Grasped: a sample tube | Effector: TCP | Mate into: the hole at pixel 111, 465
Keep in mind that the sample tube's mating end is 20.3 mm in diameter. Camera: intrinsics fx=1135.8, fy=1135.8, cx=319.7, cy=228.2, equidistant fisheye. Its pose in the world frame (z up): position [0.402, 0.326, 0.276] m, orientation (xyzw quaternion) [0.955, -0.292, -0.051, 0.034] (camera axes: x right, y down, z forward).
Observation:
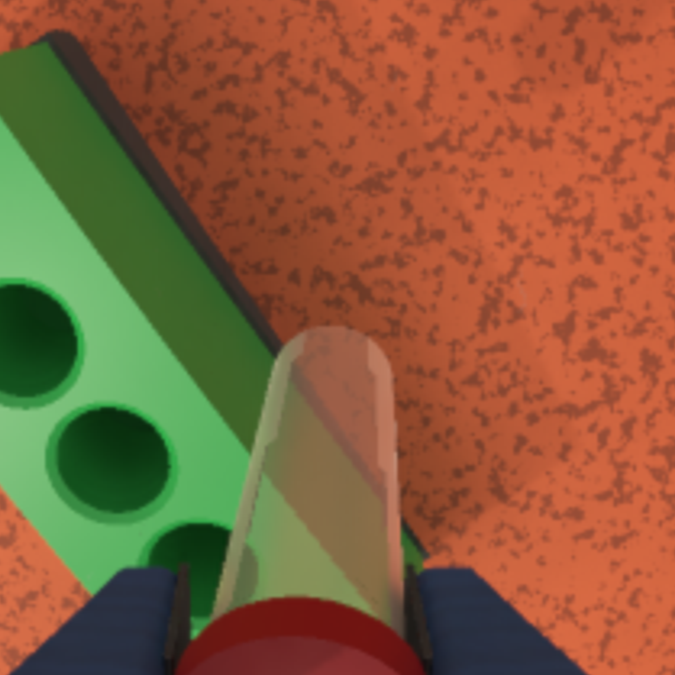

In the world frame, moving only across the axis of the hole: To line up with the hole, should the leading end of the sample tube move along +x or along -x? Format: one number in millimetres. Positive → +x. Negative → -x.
-46.7
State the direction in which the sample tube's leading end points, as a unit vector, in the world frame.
[0.04, 0.12, -0.99]
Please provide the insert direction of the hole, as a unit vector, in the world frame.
[0.00, 0.15, -0.99]
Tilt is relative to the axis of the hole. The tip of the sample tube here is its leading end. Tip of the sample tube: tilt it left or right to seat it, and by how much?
Left by 3°
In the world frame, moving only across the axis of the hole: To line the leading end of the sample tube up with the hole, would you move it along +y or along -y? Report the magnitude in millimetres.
+y, 4.8 mm
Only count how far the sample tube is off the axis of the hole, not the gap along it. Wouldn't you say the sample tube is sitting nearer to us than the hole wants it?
Yes
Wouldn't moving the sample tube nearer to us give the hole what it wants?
No
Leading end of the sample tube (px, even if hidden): x=332, y=381
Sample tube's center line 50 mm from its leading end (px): x=319, y=514
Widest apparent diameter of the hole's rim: 117 px
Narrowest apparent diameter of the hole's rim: 103 px
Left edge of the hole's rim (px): x=54, y=451
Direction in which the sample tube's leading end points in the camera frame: [0.04, -0.21, 0.98]
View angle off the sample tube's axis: 20°
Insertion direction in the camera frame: [0.00, -0.21, 0.98]
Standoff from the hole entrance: 14.2 mm
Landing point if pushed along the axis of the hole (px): x=330, y=354
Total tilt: 3°
